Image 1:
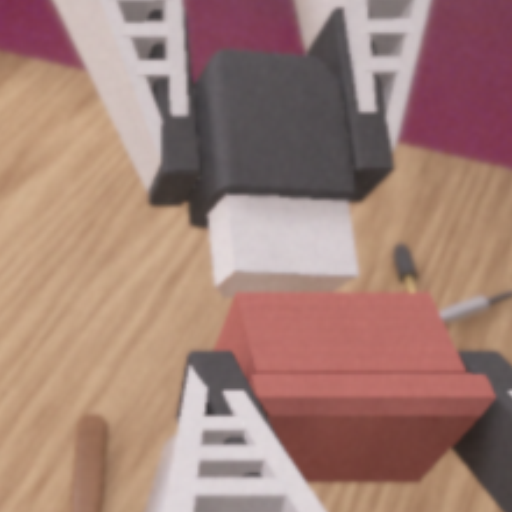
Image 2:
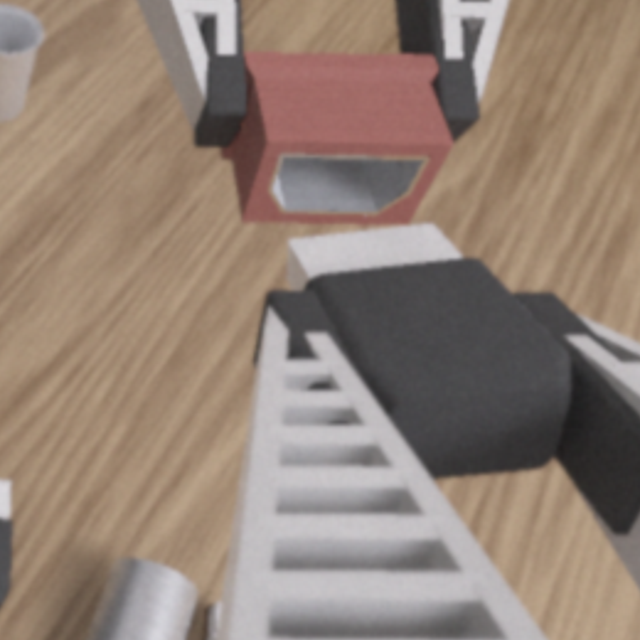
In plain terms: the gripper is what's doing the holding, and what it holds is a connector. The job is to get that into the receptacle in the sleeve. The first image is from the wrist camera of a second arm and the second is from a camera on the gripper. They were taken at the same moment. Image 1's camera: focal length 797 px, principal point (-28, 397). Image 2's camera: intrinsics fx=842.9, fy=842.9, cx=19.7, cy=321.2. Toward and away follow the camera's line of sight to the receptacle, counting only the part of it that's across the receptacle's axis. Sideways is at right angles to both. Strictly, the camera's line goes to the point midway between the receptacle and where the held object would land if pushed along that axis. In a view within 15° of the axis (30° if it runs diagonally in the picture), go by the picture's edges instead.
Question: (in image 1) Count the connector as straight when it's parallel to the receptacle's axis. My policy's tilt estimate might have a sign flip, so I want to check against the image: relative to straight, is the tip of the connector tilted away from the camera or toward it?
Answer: The tip is tilted away from the camera.

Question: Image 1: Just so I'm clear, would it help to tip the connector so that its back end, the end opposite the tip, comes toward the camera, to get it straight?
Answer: No

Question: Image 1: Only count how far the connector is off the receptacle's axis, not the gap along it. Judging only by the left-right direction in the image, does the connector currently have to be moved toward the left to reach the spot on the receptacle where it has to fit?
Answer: No

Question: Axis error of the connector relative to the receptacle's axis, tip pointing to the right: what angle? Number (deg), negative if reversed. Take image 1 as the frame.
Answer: -9

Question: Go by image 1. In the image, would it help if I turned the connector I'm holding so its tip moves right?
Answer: Yes

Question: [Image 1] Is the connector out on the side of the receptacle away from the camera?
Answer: Yes

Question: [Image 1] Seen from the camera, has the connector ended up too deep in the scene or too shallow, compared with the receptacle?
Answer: Too deep

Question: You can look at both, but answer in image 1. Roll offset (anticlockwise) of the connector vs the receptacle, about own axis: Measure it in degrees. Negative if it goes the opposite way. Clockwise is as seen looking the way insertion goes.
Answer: +8

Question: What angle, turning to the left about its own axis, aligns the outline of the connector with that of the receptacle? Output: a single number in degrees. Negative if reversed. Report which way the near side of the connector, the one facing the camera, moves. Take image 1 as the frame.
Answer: +8
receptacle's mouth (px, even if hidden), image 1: (311, 333)
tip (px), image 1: (278, 287)
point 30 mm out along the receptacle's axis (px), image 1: (272, 215)
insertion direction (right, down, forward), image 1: [0.00, 0.81, -0.58]
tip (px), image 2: (356, 264)
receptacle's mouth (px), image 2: (341, 185)
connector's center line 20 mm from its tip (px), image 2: (398, 327)
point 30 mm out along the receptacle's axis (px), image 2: (378, 321)
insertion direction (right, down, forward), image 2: [0.03, -0.82, 0.58]
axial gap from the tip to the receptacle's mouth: 15 mm
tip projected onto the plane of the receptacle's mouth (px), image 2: (339, 201)
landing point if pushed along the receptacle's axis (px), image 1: (297, 348)
